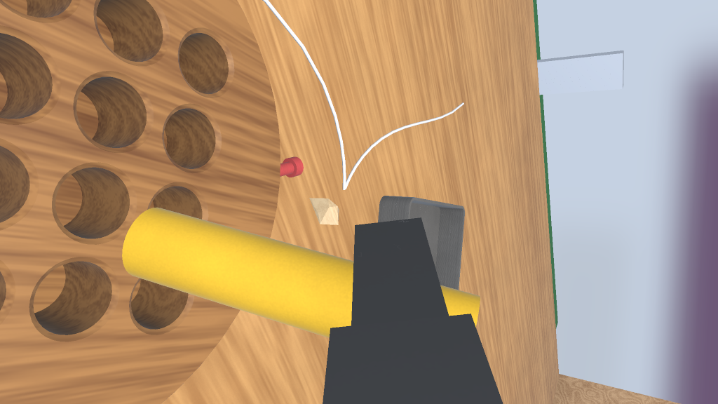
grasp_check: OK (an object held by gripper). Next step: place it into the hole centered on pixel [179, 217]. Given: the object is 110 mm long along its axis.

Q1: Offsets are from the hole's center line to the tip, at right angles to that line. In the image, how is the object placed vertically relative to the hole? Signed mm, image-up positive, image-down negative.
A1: -10.7 mm
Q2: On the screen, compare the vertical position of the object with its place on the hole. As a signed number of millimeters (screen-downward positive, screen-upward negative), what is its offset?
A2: +10.7 mm
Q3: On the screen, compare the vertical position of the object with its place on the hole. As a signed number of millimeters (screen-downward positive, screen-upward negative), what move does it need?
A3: -10.7 mm
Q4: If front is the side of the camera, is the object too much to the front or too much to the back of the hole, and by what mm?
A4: Too much to the front, 20.8 mm.
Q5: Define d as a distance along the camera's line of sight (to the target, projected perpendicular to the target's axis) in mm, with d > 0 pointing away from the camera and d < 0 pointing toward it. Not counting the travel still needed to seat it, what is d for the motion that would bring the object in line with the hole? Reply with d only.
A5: 20.8
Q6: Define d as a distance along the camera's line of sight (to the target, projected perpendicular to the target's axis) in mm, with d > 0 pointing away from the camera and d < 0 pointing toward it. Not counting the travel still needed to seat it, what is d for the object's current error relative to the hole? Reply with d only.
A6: -20.8
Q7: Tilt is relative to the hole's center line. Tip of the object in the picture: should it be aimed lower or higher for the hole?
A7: lower
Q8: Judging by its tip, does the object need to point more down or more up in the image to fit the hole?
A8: down
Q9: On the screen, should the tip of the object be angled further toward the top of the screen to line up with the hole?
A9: No
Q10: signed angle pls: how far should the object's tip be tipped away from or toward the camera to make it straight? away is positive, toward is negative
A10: +22.3°
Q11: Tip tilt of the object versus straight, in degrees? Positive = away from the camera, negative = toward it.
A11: -22.3°
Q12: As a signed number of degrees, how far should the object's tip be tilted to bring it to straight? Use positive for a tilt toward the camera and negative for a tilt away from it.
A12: -22.3°
